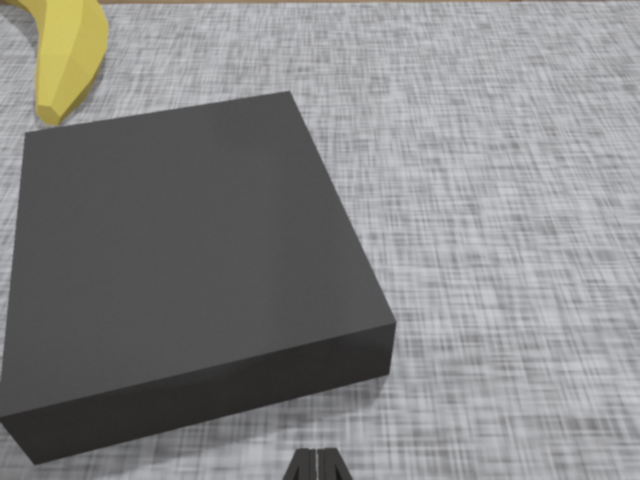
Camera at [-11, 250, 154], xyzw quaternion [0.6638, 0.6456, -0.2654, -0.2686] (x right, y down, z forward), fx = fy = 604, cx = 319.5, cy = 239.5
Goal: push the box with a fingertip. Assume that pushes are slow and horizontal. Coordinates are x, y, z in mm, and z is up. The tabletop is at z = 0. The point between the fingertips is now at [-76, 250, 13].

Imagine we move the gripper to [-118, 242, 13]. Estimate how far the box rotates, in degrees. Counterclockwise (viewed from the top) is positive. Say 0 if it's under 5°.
6
